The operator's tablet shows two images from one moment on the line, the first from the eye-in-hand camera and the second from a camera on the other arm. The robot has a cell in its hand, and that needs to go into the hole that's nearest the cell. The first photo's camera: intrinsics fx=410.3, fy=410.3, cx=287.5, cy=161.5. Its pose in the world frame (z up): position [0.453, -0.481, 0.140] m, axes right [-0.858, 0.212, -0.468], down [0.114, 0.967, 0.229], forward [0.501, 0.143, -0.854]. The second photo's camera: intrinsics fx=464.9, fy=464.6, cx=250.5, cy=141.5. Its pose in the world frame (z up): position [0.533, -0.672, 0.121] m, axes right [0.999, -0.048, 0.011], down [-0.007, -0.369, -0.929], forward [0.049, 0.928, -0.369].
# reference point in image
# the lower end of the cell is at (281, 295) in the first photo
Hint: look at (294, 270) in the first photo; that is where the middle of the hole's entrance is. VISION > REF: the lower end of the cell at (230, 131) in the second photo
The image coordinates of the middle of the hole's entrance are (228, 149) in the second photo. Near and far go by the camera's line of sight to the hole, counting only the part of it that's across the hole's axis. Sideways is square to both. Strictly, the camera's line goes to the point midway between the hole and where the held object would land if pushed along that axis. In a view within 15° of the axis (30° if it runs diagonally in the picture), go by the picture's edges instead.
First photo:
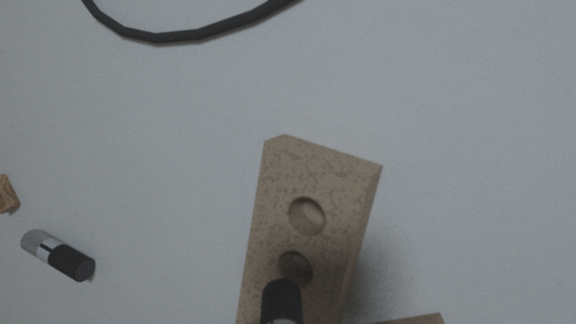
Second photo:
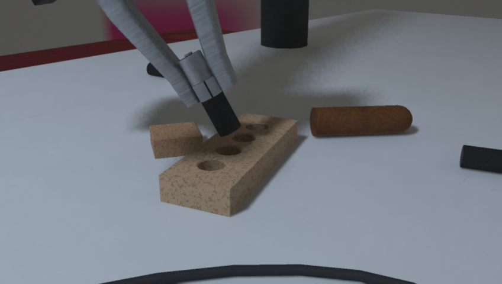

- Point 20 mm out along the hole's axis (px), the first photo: (267, 297)
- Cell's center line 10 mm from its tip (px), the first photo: (281, 312)
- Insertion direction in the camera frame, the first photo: [0.47, -0.23, 0.85]
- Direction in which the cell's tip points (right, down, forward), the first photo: [-0.02, -0.26, 0.96]
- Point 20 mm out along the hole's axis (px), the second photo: (228, 117)
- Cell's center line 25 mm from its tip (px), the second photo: (210, 94)
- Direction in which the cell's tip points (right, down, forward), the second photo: [0.46, 0.85, 0.23]
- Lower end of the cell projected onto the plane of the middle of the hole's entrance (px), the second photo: (230, 146)
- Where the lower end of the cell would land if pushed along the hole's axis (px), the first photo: (294, 282)
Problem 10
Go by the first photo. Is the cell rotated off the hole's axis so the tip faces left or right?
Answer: Left
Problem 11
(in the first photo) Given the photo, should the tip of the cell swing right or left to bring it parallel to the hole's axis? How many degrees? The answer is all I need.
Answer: 23° right
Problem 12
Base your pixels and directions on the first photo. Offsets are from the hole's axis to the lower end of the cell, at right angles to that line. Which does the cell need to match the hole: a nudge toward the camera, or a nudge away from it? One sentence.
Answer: It needs a nudge toward the camera.
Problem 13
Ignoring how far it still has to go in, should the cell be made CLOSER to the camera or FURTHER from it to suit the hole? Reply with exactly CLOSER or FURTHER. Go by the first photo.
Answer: CLOSER
